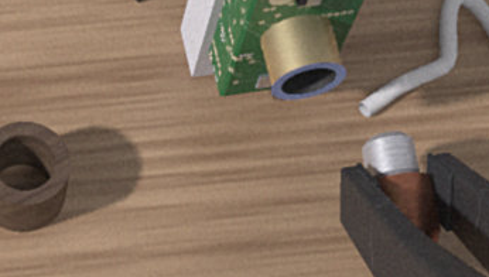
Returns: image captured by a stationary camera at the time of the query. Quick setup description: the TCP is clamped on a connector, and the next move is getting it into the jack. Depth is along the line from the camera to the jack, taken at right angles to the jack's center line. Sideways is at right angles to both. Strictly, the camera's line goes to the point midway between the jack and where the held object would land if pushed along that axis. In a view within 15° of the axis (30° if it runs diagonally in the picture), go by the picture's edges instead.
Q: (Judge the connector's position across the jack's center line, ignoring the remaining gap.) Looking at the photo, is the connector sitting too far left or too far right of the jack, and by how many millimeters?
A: Too far right, 15.7 mm
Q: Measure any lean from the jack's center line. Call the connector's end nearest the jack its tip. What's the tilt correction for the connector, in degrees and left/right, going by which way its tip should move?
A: 4° left
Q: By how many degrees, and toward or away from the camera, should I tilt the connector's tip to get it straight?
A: 4 degrees, away from the camera.
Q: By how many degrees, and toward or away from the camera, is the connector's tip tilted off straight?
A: 4 degrees, toward the camera.
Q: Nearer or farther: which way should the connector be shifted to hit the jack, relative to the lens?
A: Nearer
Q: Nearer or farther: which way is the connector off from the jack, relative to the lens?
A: Farther
